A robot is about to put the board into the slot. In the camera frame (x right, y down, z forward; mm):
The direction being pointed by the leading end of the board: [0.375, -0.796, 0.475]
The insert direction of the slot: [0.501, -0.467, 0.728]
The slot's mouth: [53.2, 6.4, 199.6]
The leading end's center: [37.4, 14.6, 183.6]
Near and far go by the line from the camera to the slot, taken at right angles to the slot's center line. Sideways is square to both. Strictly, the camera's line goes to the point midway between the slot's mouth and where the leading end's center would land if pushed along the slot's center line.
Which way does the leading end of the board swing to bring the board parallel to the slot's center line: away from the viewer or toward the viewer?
away

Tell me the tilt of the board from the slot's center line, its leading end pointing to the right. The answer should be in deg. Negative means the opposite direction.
-13

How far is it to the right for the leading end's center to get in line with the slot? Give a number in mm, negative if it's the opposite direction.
4.9
